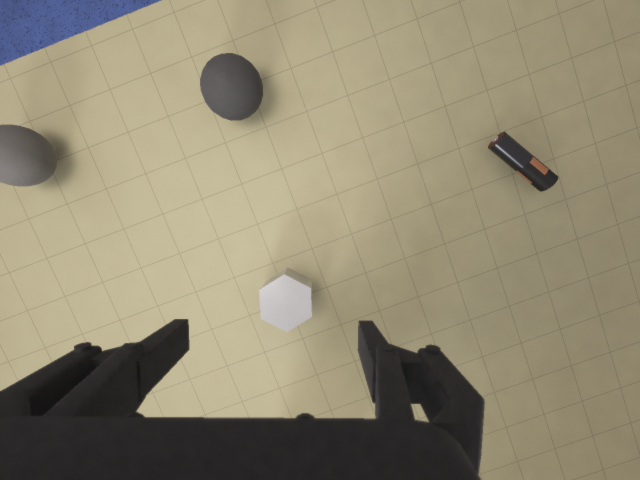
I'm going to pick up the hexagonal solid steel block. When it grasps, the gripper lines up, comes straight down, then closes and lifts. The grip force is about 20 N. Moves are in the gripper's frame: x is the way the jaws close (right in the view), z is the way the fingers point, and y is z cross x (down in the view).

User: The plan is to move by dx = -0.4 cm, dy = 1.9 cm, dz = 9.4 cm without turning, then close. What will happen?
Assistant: It's held firmly, and lifts cleanly.

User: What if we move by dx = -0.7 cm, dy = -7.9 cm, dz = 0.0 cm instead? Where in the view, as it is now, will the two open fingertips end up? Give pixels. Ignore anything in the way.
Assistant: (166, 150) and (345, 152)

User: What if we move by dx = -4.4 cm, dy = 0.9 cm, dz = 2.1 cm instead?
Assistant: (119, 335) and (265, 336)

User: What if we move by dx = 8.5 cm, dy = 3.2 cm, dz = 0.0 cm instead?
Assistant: (381, 405) and (545, 406)

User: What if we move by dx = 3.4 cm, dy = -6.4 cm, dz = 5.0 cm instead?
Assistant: (280, 194) and (408, 195)

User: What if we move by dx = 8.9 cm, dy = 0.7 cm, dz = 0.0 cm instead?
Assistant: (390, 352) and (558, 353)

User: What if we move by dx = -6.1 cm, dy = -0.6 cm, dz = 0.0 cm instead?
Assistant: (48, 320) and (218, 321)

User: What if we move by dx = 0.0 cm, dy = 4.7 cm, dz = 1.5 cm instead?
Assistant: (204, 414) and (352, 414)

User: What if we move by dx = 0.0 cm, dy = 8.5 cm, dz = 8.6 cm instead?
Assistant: (241, 398) and (340, 398)
